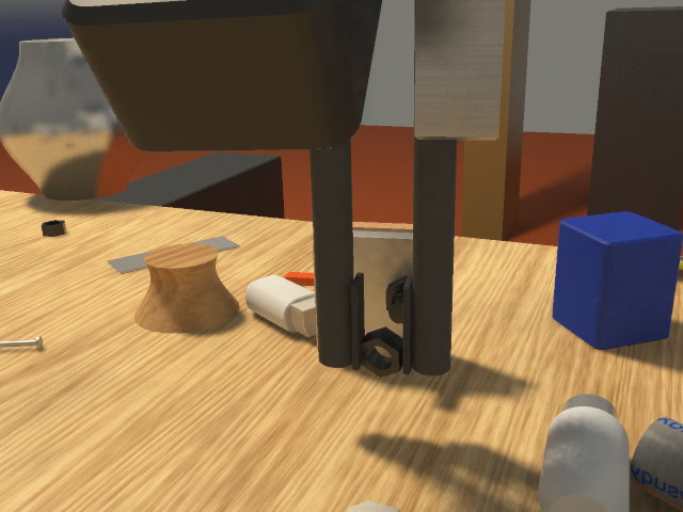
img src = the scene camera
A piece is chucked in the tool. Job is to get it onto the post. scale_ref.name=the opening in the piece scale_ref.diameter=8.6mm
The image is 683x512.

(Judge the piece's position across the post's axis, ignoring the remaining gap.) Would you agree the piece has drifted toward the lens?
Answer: No
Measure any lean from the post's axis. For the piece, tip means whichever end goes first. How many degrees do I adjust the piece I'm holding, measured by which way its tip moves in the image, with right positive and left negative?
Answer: -9°
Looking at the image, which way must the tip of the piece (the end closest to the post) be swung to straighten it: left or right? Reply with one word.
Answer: left
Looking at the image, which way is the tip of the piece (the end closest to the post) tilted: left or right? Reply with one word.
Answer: right
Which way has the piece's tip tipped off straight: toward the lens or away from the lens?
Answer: Toward the lens, by 12°.
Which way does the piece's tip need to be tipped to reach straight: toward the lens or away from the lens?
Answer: Away from the lens, by 12°.
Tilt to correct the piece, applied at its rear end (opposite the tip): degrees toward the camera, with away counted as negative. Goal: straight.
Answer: 12°
